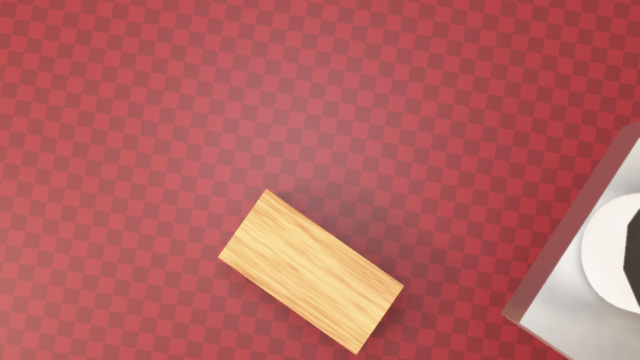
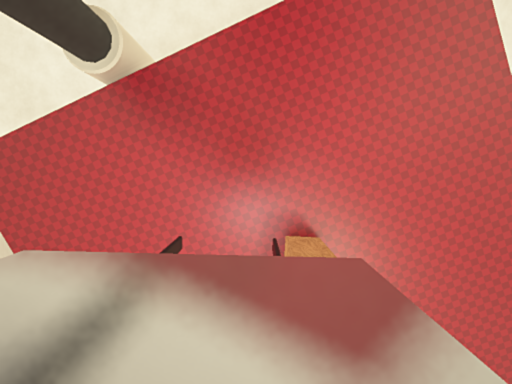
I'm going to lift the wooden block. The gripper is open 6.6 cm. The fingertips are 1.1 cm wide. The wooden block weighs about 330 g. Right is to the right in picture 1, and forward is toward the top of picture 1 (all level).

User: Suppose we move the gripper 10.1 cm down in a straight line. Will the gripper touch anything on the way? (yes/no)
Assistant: no
